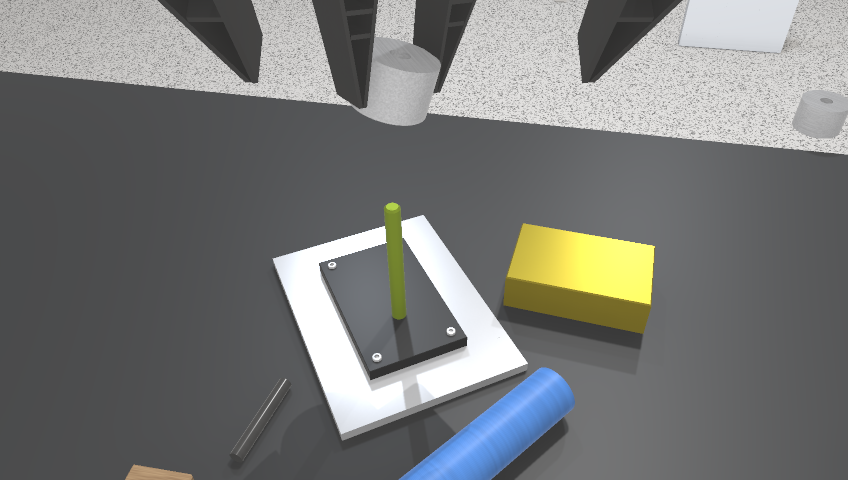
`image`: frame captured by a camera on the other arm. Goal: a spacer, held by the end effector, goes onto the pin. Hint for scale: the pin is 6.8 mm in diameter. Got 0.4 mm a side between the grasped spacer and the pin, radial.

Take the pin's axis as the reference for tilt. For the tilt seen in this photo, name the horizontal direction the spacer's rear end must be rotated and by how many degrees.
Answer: Left, 17°
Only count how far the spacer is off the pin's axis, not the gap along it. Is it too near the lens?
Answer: No
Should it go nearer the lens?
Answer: Yes
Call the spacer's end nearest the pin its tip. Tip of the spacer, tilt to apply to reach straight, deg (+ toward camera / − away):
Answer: -5°
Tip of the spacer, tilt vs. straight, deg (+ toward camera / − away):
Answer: 5°
